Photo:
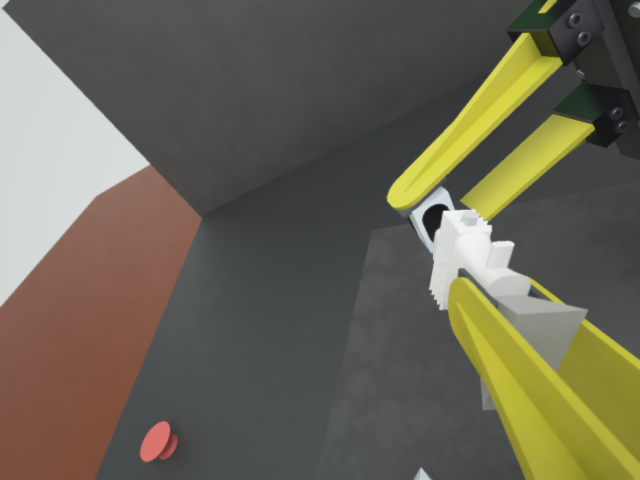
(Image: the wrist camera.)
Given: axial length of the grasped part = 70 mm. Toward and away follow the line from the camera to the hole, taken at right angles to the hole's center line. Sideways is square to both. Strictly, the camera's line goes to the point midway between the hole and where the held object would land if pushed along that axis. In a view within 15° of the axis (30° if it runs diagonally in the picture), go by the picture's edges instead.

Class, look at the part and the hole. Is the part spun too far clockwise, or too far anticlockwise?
clockwise
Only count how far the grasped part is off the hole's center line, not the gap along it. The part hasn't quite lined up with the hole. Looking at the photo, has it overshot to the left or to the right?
It has overshot to the left.
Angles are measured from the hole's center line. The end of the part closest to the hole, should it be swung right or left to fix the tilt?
It should be swung left.
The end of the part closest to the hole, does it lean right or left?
It leans right.
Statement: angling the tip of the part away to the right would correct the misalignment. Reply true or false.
false
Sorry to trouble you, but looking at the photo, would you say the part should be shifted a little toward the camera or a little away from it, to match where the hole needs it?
toward
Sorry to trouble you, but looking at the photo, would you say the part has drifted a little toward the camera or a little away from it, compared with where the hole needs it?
away
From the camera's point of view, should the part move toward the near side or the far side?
Toward the near side.
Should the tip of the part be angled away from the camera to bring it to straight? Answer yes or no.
no
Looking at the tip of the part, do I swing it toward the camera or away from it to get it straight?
Toward
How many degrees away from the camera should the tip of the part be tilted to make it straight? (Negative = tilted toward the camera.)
-5°
